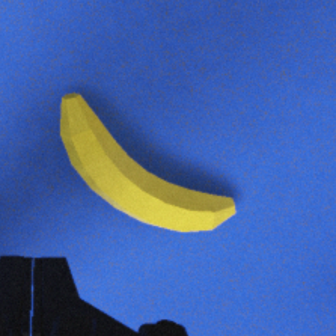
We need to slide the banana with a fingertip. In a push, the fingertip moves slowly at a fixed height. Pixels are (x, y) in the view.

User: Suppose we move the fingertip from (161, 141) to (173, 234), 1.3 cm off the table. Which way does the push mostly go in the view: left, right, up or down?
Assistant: down

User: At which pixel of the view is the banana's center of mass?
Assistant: (136, 182)

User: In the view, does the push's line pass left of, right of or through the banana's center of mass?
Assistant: Right of it

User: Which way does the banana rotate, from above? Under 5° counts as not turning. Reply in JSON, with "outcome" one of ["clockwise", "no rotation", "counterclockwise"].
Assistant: {"outcome": "clockwise"}
